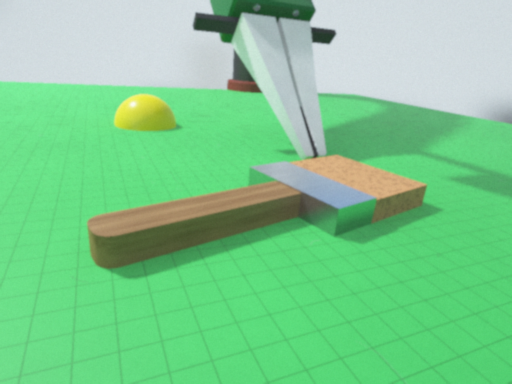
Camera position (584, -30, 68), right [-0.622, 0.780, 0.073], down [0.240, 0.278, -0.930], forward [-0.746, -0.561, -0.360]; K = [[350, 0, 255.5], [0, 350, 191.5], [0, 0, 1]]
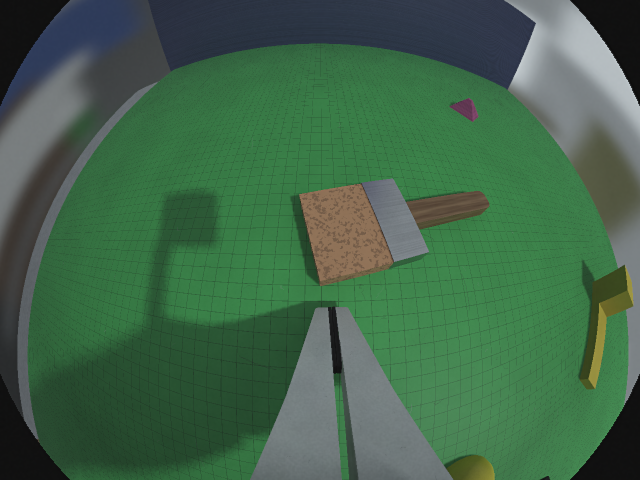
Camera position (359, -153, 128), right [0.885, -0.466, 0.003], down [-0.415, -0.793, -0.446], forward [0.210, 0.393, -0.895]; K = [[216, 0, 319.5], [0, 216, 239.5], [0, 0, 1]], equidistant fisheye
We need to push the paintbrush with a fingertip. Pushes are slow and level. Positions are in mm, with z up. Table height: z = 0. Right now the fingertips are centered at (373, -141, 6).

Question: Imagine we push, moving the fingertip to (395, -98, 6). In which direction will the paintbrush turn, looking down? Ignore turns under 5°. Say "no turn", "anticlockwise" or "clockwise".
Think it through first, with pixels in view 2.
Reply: The push goes from (331, 310) to (329, 233).
In view 2, it goes mostly up.
The center of mass is at (395, 219).
The push's line passes left of the center of mass.
Pushing up, left of the center of mass, turns it clockwise.
Answer: clockwise

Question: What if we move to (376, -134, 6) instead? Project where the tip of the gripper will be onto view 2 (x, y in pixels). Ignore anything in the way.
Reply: (330, 296)
